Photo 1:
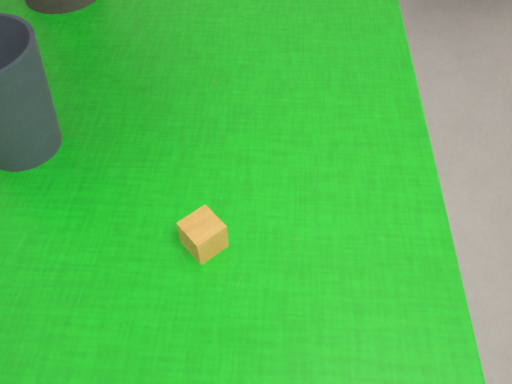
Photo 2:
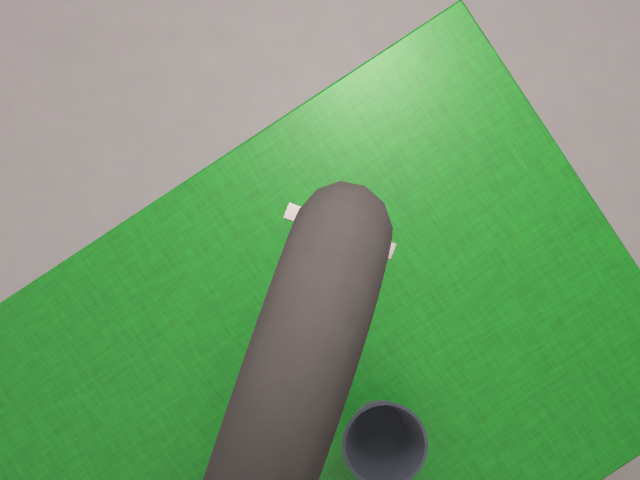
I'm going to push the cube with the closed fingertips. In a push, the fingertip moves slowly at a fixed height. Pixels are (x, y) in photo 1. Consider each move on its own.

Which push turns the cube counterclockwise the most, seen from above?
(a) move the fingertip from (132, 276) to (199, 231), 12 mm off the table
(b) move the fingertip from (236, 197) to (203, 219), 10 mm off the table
(b)

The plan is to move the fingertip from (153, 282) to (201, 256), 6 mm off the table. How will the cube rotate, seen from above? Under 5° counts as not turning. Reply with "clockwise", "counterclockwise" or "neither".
counterclockwise

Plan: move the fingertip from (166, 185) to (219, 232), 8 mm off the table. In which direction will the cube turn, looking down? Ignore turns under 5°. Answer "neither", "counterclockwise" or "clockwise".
clockwise

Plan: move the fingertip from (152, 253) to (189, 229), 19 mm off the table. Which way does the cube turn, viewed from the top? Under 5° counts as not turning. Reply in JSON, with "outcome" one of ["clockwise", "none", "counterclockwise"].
{"outcome": "clockwise"}

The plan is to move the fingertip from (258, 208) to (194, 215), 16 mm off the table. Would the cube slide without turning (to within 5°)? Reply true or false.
false

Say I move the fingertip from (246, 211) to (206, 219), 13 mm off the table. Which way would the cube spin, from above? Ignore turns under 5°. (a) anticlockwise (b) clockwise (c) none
a

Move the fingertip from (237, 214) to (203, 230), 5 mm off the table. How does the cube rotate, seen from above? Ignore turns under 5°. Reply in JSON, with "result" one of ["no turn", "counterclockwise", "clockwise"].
{"result": "counterclockwise"}
